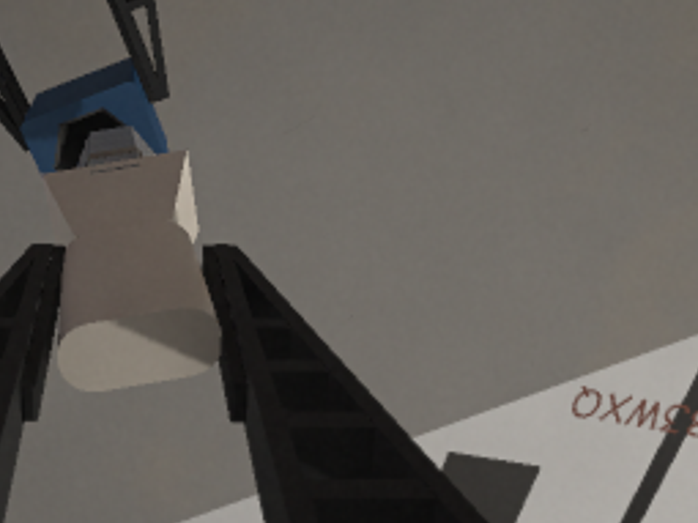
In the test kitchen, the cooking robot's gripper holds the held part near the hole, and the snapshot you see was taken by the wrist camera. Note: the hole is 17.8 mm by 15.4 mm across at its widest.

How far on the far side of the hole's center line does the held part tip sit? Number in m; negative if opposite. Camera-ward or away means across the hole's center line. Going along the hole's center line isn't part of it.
-0.0015
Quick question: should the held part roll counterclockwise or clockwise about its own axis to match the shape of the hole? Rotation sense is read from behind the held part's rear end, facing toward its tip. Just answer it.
Counterclockwise
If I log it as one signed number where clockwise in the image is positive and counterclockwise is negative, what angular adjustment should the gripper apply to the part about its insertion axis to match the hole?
-12°
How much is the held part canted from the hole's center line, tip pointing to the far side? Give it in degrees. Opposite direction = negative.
2
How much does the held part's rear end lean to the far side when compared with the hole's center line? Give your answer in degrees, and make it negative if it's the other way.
-2
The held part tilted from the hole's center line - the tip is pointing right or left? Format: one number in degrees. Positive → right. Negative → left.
-3
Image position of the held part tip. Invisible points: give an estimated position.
[116, 161]
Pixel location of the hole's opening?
[96, 152]
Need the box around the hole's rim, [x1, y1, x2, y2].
[58, 113, 135, 189]
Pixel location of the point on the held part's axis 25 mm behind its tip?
[122, 207]
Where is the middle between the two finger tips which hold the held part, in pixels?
[133, 258]
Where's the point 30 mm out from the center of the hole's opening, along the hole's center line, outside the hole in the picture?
[89, 206]
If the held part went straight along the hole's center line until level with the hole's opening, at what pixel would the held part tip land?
[117, 147]
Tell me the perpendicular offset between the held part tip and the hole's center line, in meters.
0.0044 m
